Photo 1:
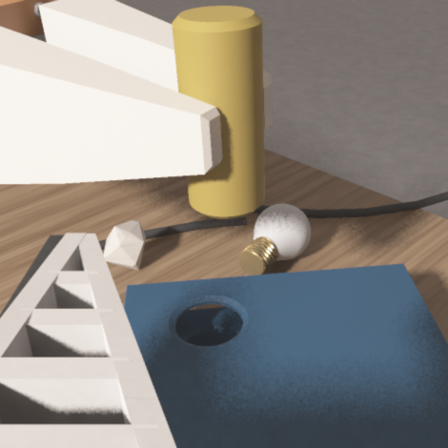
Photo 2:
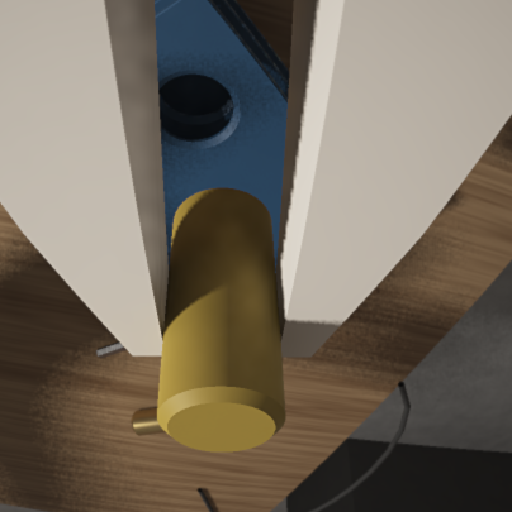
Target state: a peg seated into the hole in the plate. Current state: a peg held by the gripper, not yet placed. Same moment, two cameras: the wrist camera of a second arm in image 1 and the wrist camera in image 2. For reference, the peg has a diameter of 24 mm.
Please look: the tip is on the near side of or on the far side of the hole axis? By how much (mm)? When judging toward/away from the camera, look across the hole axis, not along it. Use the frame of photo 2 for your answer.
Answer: far side, 4.3 mm
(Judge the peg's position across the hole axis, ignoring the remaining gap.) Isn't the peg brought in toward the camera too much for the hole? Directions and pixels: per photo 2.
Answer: No
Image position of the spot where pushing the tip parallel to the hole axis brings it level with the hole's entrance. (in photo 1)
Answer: [233, 309]
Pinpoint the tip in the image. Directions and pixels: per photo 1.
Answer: [227, 203]
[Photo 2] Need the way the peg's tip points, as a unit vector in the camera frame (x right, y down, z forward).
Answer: [0.01, -0.78, 0.63]
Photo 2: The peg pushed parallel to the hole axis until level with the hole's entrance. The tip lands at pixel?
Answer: [223, 124]
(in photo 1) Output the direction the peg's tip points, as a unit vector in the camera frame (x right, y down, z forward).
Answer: [0.03, 0.83, 0.56]
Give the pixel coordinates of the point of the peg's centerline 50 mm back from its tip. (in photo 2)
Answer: [221, 397]
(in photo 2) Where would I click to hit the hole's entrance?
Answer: [193, 111]
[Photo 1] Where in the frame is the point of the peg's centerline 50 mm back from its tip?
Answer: [218, 40]
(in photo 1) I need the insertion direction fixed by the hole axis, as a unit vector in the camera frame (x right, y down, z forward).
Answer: [0.03, 0.83, 0.56]
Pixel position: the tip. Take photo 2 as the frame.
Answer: [222, 220]
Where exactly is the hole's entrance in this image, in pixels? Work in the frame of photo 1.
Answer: [208, 319]
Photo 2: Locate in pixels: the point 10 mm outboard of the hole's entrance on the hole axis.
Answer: [191, 129]
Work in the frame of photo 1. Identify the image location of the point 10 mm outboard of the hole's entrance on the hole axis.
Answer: [206, 297]
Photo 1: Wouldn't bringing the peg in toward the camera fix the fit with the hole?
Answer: Yes
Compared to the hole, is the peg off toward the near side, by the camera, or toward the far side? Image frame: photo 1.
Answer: Toward the far side, 4.5 mm.
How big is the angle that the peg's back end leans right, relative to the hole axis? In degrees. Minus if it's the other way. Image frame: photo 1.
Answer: 0
